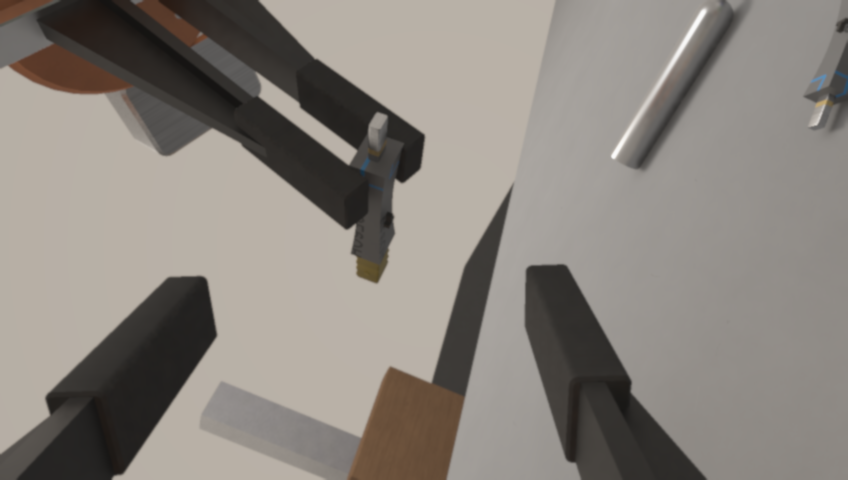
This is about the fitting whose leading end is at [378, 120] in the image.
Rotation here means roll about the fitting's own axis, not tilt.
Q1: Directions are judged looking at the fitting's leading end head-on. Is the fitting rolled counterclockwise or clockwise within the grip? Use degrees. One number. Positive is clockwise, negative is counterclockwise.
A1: -20
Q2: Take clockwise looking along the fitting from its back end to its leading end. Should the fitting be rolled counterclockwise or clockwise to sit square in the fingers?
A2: counterclockwise
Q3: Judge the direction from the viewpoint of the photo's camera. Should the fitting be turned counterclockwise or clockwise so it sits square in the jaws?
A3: clockwise
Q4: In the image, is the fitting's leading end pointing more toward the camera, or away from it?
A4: toward
